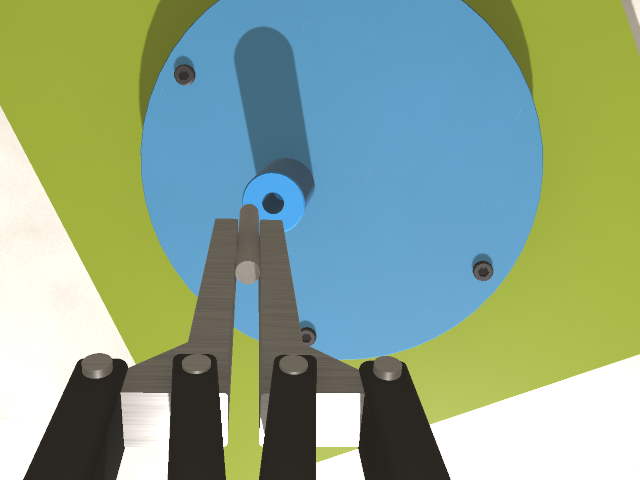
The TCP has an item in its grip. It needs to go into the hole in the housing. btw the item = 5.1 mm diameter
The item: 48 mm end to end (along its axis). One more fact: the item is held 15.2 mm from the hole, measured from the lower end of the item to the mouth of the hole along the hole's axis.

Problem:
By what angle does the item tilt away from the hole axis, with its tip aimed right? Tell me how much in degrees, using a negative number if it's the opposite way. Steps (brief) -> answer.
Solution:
Tip at (249, 213)
30 mm back along its center line: (248, 246)
If it were straight, that would be at (223, 241)
The difference has a component of 24.5 px right
At about 4.3 px/mm, that's 24.5 / 4.3 = 5.7 mm
Its back end leans asin(5.7 / 30) = 11° that way, so its tip points left
Answer: -11
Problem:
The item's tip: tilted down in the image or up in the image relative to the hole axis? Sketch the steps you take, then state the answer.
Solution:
Tip at (249, 213)
30 mm back along its center line: (248, 246)
If it were straight, that would be at (223, 241)
The difference has a component of 4.1 px down in the image
At about 4.22 px/mm, that's 4.1 / 4.22 = 1.0 mm
Its back end leans asin(1.0 / 30) = 2° that way, so its tip points up in the image
Answer: Up
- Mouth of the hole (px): (273, 203)
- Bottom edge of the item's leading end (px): (249, 222)
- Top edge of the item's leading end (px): (248, 203)
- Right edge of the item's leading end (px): (258, 212)
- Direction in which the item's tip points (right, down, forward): [-0.09, -0.29, 0.95]
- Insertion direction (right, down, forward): [0.10, -0.26, 0.96]
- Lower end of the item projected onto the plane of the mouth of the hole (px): (259, 201)
